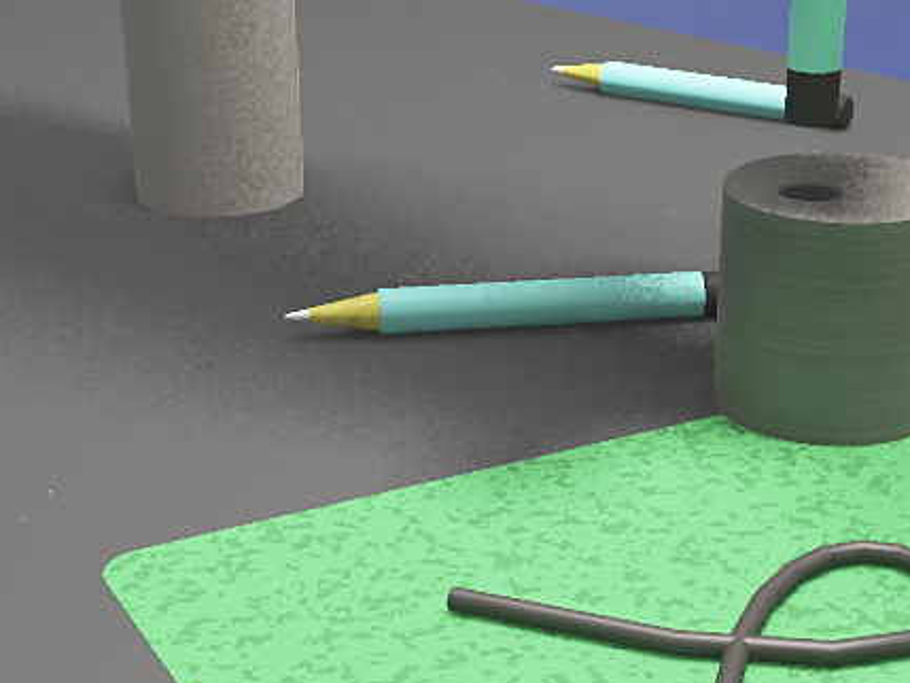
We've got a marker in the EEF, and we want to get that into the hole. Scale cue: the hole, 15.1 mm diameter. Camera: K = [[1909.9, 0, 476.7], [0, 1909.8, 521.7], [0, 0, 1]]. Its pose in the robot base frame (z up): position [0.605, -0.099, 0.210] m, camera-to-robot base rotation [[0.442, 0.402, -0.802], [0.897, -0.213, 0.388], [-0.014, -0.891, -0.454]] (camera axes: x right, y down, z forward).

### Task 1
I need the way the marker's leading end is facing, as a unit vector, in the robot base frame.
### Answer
[0.01, -0.01, -1.00]
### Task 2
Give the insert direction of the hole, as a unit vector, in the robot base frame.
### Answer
[0.00, 0.00, -1.00]
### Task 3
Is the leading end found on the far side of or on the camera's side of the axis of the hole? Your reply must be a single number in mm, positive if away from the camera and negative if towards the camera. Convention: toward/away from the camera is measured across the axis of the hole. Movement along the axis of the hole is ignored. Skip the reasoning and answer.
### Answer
0.2
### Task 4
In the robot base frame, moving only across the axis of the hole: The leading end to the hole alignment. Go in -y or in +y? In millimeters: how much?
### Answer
+y, 0.6 mm
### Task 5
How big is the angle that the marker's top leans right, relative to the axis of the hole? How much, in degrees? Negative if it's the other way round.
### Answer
0
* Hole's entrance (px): (809, 191)
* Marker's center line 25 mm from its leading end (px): (817, 18)
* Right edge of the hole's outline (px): (840, 192)
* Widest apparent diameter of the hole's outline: 61 px
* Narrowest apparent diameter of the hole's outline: 18 px
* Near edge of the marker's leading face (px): (810, 127)
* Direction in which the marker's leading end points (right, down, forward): [0.01, 0.90, 0.44]
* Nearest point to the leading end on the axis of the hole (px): (814, 122)
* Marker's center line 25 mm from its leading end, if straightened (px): (817, 19)
